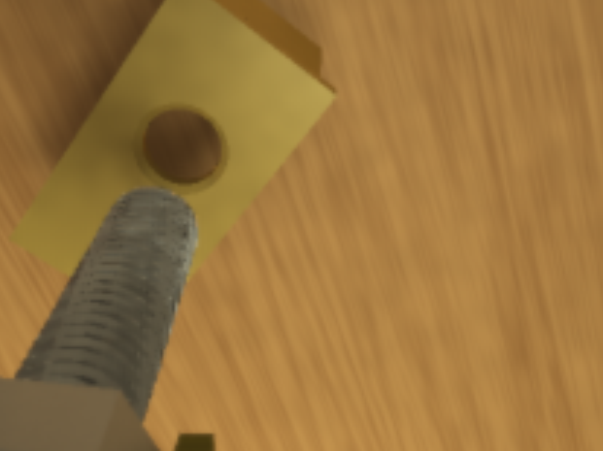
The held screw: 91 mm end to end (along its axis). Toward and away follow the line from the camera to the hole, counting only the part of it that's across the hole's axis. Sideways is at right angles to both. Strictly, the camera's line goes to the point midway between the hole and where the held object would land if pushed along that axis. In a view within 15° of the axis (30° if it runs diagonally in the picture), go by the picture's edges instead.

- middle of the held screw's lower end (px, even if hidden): [154, 226]
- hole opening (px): [180, 150]
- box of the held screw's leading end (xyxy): [112, 187, 195, 262]
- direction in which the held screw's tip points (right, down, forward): [0.00, -0.46, 0.89]
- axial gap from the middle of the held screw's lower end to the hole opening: 35.8 mm
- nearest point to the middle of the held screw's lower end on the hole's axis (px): [152, 205]
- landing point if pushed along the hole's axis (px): [181, 168]
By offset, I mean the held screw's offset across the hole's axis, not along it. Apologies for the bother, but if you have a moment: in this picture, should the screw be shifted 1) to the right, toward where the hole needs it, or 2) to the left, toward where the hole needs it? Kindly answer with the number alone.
2
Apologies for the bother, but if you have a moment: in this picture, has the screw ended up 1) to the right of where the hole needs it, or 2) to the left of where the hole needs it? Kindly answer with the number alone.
1
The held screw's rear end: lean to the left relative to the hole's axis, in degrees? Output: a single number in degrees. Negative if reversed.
-1.1
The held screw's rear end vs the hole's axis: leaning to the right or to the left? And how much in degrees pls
right, 1.1 degrees
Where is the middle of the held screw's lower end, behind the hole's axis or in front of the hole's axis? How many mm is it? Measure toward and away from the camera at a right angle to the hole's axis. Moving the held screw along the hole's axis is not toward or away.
behind, 4.4 mm
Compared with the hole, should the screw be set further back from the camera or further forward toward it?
Further forward
